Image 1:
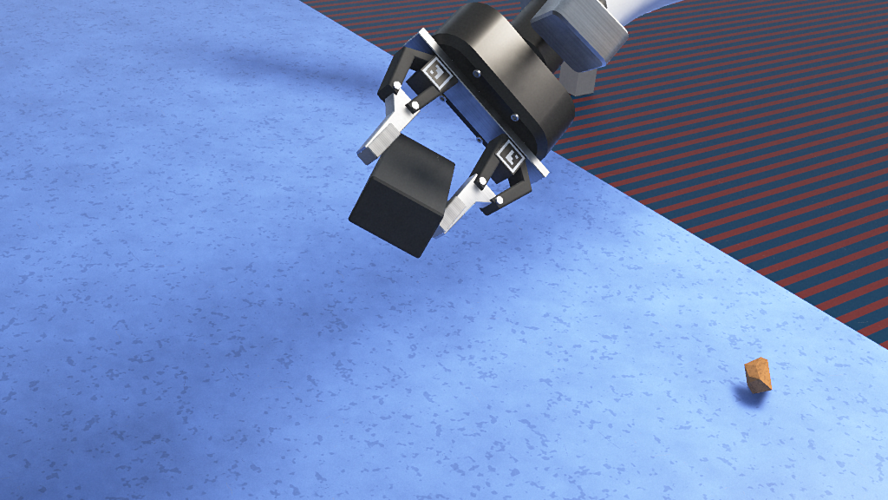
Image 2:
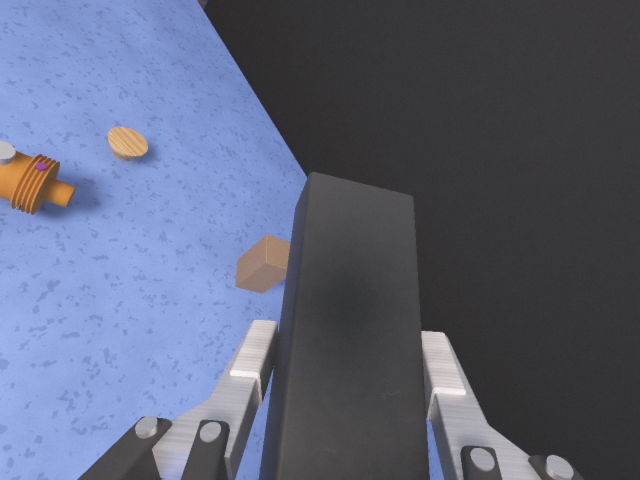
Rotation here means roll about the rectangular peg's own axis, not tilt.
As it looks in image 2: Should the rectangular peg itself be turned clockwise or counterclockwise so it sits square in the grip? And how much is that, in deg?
19 degrees counterclockwise
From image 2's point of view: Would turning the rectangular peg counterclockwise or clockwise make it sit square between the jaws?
Counterclockwise
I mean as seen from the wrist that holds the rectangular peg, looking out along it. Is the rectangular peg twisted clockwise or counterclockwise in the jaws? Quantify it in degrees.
19 degrees clockwise
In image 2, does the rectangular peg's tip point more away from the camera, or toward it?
Away
